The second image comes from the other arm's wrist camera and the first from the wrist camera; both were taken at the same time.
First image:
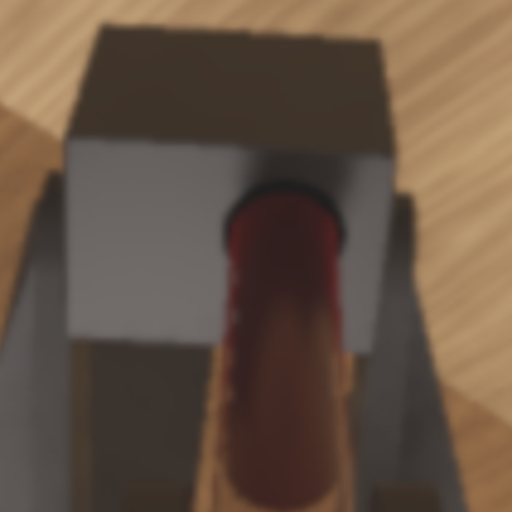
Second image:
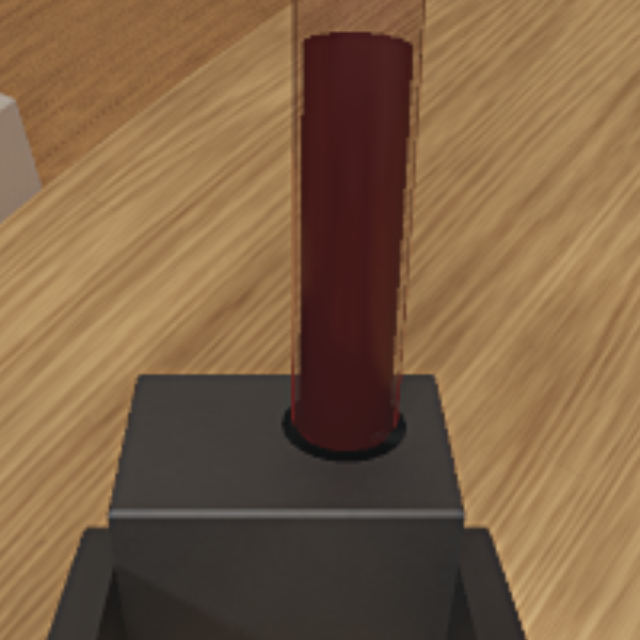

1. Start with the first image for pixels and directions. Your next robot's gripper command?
It's lined up and straight, so slide it straight in.
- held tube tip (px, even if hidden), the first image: [284, 236]
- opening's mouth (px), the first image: [284, 235]
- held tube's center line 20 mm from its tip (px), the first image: [283, 338]
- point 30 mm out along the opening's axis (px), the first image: [282, 399]
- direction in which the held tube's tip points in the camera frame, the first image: [0.00, -0.61, 0.79]
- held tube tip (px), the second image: [344, 422]
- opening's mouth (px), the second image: [344, 423]
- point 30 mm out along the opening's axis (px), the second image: [354, 151]
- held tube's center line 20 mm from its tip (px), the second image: [351, 249]
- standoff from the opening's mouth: 0 mm
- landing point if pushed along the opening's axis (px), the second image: [344, 423]
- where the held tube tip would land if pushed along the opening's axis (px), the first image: [284, 235]
